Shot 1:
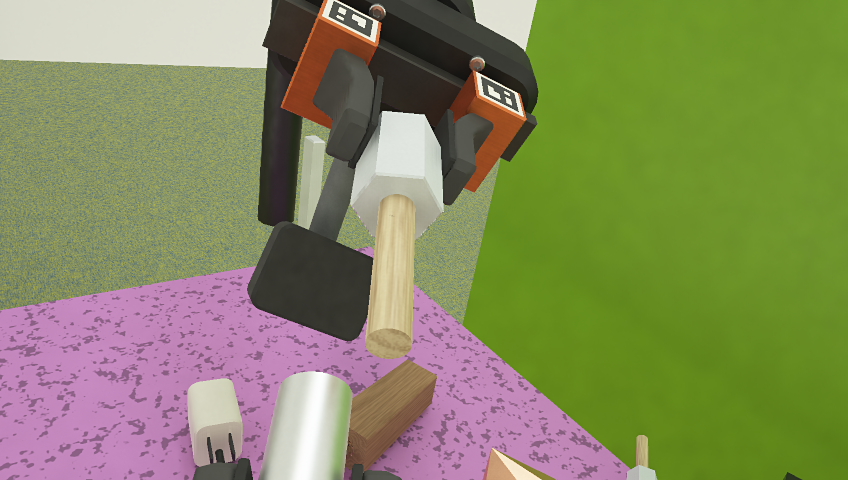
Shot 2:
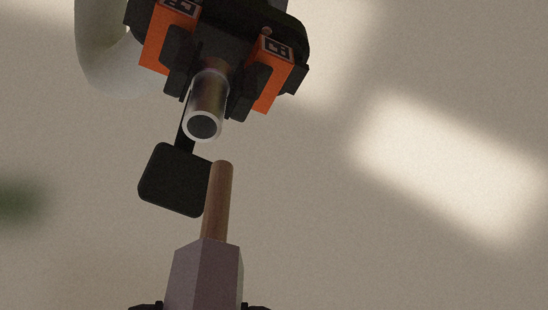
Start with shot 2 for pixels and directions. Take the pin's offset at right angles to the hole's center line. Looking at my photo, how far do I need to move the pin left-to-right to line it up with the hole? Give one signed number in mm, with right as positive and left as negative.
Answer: -9.8 mm
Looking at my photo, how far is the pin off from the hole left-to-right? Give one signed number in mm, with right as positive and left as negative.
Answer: +9.8 mm
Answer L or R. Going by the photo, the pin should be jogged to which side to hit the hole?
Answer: L
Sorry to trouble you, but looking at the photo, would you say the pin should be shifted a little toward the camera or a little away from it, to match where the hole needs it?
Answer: toward
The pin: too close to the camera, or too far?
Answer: Too far
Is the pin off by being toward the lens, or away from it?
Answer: Away from the lens, 15.9 mm.
